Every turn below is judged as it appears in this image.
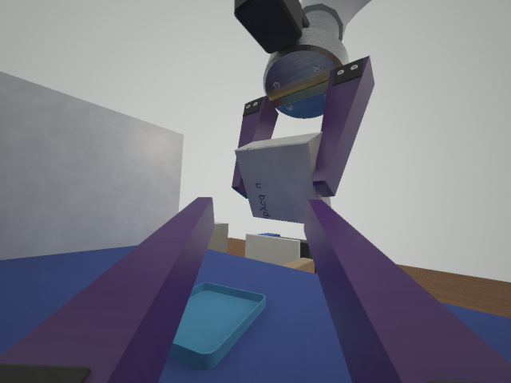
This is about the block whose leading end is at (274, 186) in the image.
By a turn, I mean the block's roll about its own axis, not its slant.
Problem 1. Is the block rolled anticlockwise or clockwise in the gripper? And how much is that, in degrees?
Clockwise, 4°
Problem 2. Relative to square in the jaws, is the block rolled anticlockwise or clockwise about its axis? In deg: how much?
Clockwise, 4°
